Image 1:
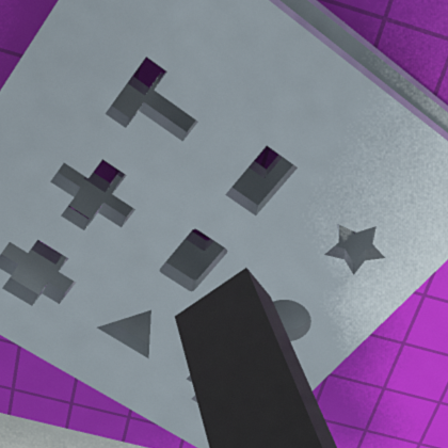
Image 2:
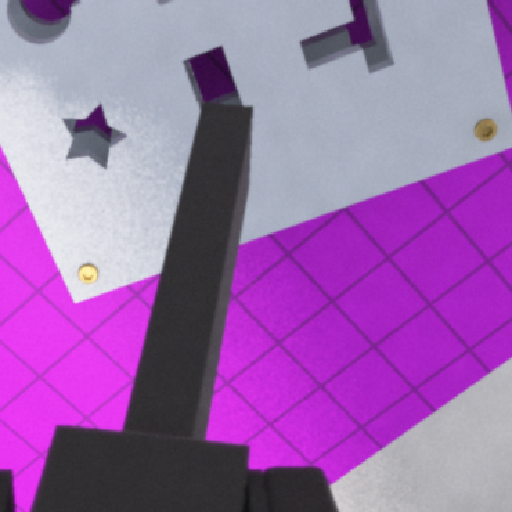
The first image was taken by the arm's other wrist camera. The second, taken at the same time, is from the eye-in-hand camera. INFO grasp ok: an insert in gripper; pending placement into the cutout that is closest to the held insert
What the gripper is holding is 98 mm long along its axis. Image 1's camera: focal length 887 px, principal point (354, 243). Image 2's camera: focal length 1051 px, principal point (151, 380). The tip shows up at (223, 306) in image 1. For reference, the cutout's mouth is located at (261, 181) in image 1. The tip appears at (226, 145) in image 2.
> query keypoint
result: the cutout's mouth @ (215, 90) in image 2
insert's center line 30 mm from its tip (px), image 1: (264, 421)
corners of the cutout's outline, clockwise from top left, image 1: (266, 145), (297, 167), (255, 215), (225, 194)
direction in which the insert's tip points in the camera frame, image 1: [-0.31, -0.49, 0.82]
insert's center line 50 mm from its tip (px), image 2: (179, 375)
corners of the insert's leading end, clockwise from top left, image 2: (202, 102), (253, 106), (249, 186), (201, 182)
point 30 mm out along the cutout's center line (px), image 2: (223, 135)
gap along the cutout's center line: 43.6 mm
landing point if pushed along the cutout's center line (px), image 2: (213, 77)
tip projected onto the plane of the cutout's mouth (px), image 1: (252, 187)
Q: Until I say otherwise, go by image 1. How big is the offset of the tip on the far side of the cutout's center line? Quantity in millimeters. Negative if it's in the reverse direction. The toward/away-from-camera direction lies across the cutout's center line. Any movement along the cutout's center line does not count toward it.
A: 1.9
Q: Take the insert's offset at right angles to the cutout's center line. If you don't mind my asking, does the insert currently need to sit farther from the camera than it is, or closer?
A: closer
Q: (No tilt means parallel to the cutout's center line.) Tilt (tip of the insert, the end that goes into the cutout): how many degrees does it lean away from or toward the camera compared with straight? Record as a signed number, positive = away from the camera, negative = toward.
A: 5°
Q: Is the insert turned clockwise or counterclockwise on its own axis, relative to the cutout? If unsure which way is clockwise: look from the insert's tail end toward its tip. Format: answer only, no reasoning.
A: clockwise
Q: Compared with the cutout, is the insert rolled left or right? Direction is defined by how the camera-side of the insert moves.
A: right
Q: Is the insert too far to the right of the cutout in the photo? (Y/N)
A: N
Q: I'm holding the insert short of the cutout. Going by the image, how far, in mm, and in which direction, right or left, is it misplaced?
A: 1.5 mm, left
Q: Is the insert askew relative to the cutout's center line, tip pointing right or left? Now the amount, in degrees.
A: left, 18°
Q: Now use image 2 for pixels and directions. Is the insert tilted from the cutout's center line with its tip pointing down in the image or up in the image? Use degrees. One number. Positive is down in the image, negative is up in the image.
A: -17
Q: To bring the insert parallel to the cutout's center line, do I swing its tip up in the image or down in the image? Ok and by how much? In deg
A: down, 17°
